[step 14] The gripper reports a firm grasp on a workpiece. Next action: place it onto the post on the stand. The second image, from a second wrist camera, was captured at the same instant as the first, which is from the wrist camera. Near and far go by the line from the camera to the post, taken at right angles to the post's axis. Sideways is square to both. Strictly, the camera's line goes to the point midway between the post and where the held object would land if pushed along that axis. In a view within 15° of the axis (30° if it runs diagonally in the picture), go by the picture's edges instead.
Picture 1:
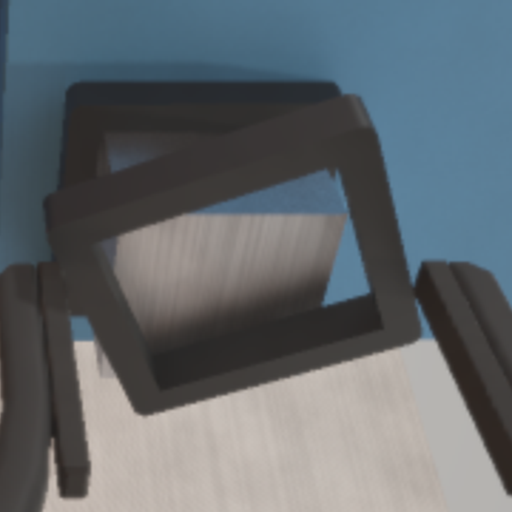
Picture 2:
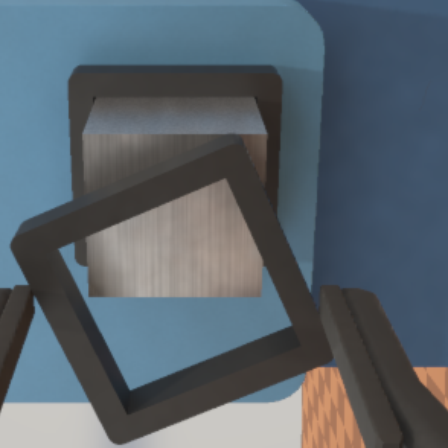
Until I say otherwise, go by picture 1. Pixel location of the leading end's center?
(232, 252)

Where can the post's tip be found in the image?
(216, 300)

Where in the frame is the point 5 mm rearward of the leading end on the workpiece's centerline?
(241, 287)

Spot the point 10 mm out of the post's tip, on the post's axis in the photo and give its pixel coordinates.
(236, 365)

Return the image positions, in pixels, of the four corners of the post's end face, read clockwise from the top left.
(121, 214), (348, 214), (302, 376), (99, 377)

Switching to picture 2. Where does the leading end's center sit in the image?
(175, 281)

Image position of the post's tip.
(174, 218)

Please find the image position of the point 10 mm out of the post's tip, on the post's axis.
(174, 257)

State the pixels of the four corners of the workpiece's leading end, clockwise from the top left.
(15, 223), (238, 128), (330, 336), (117, 421)

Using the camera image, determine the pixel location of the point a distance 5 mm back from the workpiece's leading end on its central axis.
(174, 300)

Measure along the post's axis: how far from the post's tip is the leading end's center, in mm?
2 mm

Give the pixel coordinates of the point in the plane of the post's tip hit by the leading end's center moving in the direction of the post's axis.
(175, 274)

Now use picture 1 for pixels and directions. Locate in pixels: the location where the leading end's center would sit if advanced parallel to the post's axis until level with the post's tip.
(228, 241)

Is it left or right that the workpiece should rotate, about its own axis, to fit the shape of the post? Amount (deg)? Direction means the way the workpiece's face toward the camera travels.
right, 24 degrees

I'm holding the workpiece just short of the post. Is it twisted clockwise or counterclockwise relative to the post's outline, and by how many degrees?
Counterclockwise, 24 degrees.

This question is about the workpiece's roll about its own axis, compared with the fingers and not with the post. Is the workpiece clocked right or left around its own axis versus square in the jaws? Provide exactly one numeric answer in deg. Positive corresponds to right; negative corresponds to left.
-24

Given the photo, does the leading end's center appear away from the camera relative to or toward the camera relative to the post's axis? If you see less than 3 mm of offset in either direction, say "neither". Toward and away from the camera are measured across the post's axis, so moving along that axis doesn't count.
toward

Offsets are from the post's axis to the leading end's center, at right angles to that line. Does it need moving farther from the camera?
Yes.

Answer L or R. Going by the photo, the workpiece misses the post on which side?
R

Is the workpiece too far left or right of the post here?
right

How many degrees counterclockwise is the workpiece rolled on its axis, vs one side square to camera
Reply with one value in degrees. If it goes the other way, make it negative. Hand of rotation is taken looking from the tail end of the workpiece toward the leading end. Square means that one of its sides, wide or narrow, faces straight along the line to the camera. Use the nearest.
+3

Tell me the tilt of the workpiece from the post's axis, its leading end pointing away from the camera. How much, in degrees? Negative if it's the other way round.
-5
